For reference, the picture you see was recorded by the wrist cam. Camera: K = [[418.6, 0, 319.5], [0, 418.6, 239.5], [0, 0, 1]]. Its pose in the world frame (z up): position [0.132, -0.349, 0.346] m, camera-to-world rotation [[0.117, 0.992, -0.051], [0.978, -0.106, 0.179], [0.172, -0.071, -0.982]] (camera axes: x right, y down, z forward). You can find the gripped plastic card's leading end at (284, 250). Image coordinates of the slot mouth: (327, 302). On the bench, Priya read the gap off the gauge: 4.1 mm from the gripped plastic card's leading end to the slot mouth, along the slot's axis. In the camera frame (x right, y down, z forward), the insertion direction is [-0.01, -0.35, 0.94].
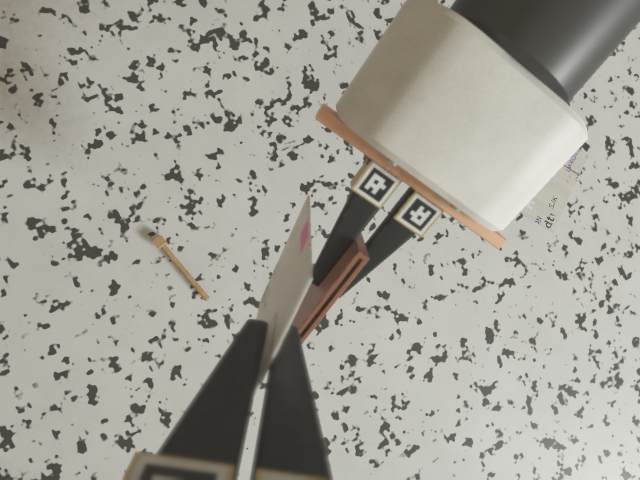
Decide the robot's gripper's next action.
Turn the gripped plastic card 10° clockwise, as seen from its back end. Shift the gripped plastic card 21.1 mm right and 27.4 mm away from the camera. Then guide it straight in.
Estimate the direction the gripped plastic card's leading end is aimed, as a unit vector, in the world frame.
[-0.37, 0.17, -0.91]
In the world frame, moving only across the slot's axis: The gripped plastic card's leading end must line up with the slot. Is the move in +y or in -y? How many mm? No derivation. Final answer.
+y, 17.9 mm
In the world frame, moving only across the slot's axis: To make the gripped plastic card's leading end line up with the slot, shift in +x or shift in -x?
+x
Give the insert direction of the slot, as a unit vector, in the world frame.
[-0.39, 0.20, -0.90]
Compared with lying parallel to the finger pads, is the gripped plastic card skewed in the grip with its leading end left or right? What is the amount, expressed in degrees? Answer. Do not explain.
left, 1°
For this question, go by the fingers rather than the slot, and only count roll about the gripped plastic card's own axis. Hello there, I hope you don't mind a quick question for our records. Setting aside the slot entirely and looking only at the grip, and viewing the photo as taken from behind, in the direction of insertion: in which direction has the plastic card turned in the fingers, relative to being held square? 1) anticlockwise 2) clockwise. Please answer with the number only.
2
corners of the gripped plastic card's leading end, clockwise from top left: (306, 197), (308, 198), (263, 298), (261, 297)
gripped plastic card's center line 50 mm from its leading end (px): (276, 302)
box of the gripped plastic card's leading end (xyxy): [261, 197, 308, 298]
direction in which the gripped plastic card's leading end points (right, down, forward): [-0.03, -0.32, 0.95]
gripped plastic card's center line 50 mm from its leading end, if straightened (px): (272, 305)
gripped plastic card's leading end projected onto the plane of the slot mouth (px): (284, 246)
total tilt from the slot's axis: 2°
